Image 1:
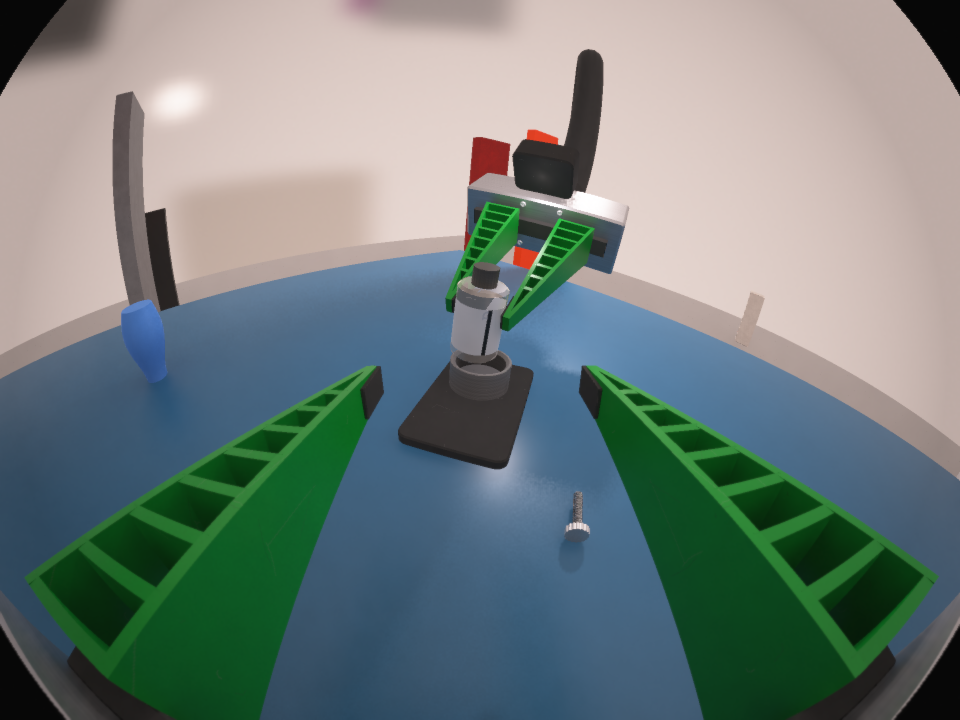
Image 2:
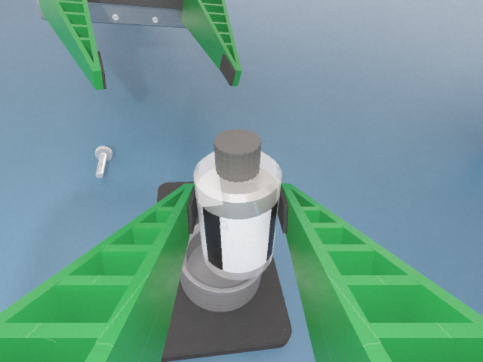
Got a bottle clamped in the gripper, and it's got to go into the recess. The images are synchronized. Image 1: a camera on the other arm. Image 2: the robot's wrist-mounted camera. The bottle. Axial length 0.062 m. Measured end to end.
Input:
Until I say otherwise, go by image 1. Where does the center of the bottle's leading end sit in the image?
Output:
[473, 351]
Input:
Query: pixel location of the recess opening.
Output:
[481, 359]
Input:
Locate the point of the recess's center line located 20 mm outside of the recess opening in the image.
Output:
[483, 333]
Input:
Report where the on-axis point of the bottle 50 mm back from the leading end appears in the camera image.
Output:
[484, 284]
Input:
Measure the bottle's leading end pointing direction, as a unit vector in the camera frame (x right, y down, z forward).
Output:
[-0.14, 0.82, 0.55]
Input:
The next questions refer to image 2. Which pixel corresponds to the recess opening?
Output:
[222, 250]
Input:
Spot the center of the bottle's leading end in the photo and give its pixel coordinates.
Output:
[237, 251]
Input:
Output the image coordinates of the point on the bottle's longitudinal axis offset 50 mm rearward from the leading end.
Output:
[237, 168]
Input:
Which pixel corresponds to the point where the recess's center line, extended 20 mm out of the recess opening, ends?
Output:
[225, 225]
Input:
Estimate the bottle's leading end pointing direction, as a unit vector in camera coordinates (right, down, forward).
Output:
[0.00, 0.77, 0.63]
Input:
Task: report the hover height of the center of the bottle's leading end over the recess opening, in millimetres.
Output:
3 mm
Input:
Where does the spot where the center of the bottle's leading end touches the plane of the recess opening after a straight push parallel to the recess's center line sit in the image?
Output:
[237, 255]
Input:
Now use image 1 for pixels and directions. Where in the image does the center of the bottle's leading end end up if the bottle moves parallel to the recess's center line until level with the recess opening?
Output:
[473, 355]
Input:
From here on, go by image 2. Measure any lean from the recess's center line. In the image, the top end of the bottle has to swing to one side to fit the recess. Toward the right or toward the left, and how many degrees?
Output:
Toward the right, 5.3°
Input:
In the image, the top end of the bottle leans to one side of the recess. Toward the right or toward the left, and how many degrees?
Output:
Toward the left, 5.3°
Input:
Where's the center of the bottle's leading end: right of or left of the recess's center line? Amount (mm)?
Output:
right, 7 mm
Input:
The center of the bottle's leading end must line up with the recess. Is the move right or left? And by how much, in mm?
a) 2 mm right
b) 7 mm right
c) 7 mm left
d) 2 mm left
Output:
c
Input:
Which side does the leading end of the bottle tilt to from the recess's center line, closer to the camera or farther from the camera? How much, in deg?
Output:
closer, 2.8°
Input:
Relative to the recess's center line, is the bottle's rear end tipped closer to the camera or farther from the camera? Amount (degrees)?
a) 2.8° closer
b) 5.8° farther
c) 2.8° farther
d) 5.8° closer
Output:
c
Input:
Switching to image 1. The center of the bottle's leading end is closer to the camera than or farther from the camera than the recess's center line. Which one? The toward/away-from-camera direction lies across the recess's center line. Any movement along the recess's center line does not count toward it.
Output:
farther
